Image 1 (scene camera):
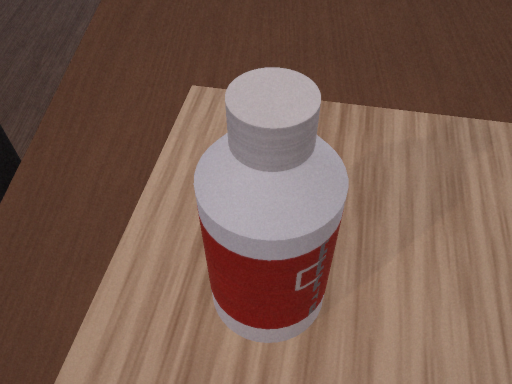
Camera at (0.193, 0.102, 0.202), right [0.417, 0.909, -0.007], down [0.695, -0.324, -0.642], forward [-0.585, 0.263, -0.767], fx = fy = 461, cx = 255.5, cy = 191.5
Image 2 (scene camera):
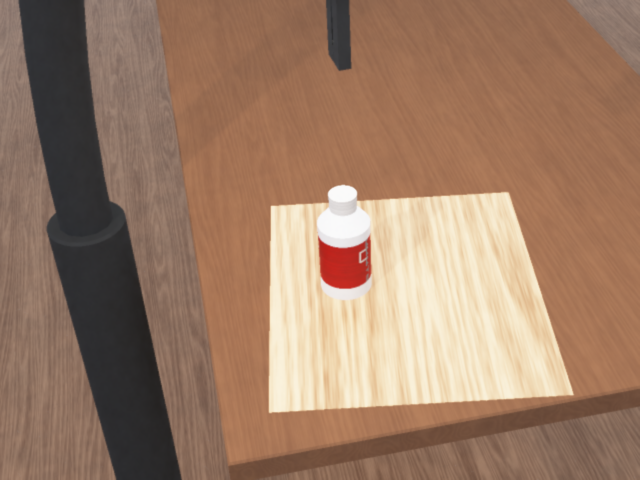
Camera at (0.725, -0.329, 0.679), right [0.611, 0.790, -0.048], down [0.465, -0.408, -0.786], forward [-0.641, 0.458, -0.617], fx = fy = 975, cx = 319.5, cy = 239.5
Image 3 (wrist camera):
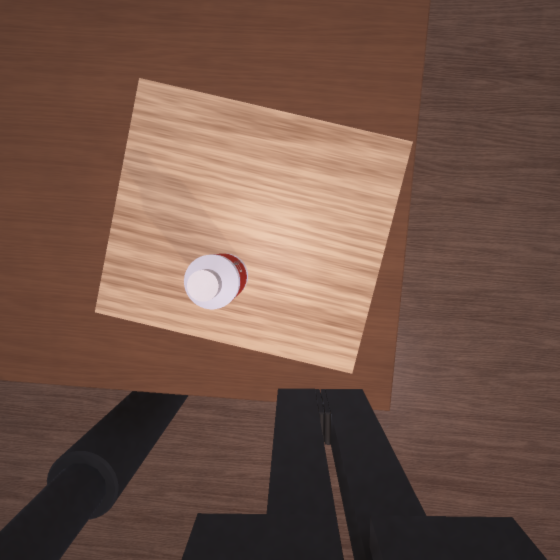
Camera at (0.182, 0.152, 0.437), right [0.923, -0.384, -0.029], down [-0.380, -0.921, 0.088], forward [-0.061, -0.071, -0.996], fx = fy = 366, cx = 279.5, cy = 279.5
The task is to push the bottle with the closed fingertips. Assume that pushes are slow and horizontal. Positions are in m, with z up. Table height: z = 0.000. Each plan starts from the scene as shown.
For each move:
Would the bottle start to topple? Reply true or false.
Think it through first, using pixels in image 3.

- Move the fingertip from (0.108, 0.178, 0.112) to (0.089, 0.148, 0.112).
Center of mass: (217, 279)
Path: (202, 252) to (196, 291)
The push is 0.112 m up, and the edge of the base is 0.027 m past the center of mass.
Tipping takes table friction over about 0.2, and most tables have more.
Answer: true

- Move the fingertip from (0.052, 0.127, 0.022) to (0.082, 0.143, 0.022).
Center of mass: (217, 279)
Path: (195, 310) to (213, 288)
The push is 0.022 m up, and the edge of the base is 0.027 m past the center of mass.
Tipping takes table friction over about 1.2, and most tables have less.
Answer: false
